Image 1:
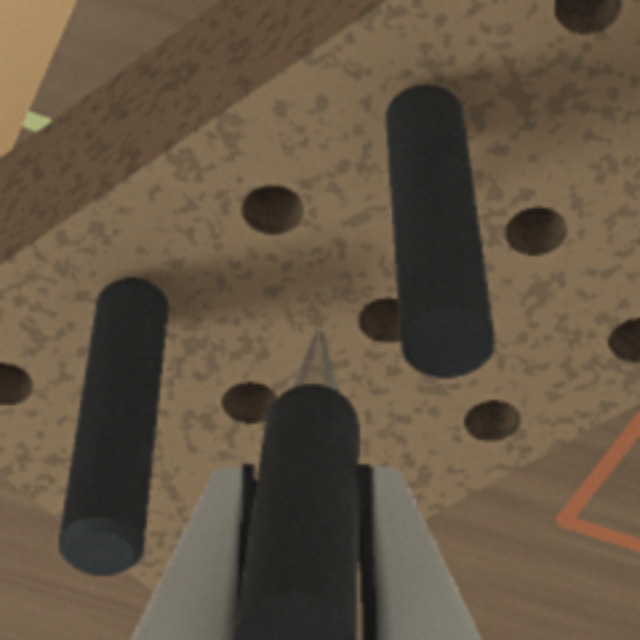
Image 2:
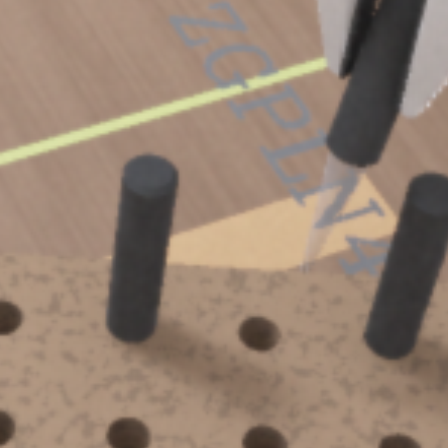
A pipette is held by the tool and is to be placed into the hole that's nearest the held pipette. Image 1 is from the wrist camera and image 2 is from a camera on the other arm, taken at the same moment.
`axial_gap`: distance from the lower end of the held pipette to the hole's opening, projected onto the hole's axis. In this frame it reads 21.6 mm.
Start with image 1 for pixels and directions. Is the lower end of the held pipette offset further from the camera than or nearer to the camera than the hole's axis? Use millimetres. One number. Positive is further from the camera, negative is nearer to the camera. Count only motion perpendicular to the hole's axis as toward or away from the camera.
+0.1

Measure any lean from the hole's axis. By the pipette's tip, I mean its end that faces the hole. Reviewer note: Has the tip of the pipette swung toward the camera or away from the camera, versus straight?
The tip has swung 21° away from the camera.

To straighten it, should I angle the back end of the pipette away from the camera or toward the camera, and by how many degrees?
Away from the camera, 21 degrees

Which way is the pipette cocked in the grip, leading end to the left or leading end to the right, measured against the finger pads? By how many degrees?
2 deg right

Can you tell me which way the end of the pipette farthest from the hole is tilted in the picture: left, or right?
Left

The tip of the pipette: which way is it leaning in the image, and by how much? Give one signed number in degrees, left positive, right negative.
-2°

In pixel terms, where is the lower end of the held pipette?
(319, 336)

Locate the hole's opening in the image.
(272, 210)

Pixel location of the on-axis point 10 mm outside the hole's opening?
(271, 265)

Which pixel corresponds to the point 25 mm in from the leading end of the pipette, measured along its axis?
(311, 437)

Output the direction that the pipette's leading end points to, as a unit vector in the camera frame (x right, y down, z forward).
[0.04, -0.23, 0.97]

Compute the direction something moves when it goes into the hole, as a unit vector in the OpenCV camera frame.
[0.00, -0.56, 0.83]

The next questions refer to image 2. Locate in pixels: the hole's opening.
(259, 333)

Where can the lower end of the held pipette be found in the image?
(304, 271)

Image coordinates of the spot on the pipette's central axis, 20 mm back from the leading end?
(346, 165)

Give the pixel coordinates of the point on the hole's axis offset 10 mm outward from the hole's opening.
(267, 297)

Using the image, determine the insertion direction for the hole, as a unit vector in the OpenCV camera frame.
[-0.06, 0.68, 0.73]

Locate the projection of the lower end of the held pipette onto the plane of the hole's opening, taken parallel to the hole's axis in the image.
(283, 351)

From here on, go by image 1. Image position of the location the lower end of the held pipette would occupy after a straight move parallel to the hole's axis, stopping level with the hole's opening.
(318, 211)

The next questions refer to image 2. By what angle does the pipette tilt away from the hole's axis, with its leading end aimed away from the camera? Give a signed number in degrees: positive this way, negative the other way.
-20

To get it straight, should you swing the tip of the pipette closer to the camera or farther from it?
farther
